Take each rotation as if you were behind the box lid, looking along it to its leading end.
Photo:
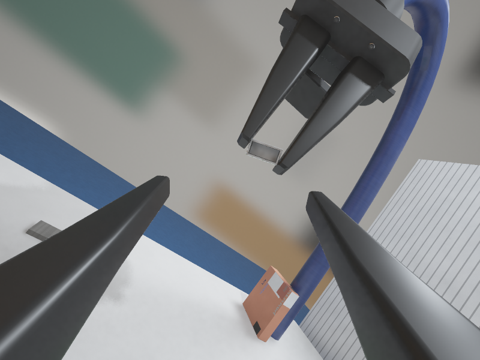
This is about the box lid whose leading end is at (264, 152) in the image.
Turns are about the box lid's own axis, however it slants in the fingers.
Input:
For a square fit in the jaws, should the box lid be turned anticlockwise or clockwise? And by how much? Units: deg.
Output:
anticlockwise, 17.8 degrees
